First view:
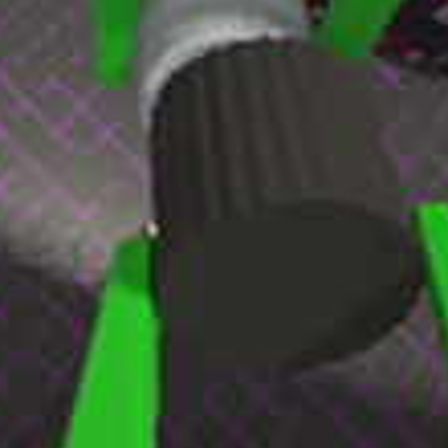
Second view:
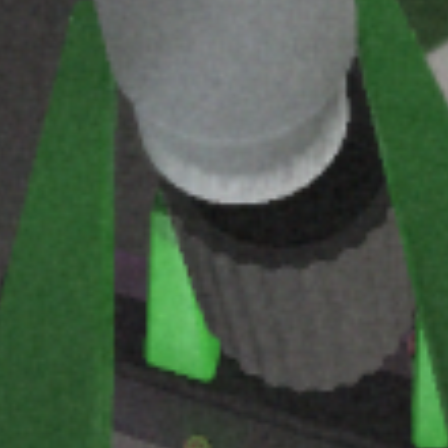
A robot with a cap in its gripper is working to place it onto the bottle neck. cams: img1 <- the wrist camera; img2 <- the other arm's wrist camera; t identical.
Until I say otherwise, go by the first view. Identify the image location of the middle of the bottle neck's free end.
[227, 108]
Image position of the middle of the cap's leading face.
[260, 123]
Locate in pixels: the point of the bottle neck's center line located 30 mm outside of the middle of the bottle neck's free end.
[245, 266]
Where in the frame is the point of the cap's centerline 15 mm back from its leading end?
[275, 203]
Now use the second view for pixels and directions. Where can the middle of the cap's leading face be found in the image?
[279, 140]
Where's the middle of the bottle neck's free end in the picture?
[242, 109]
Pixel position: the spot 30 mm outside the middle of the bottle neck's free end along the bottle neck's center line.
[264, 253]
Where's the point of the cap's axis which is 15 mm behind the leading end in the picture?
[292, 207]
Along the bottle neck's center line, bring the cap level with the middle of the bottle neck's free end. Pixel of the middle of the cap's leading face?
[276, 116]
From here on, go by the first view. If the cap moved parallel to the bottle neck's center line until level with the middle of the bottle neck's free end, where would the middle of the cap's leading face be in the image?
[257, 103]
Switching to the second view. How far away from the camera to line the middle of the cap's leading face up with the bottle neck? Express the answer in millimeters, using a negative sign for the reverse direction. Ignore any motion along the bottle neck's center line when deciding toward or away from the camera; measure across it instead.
2
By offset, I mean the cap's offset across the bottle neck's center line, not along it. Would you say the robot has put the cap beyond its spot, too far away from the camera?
No
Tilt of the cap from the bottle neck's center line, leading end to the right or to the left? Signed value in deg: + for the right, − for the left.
-2.5
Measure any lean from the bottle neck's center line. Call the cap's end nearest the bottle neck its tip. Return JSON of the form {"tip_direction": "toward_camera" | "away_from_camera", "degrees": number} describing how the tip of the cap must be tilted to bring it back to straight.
{"tip_direction": "away_from_camera", "degrees": 3.0}
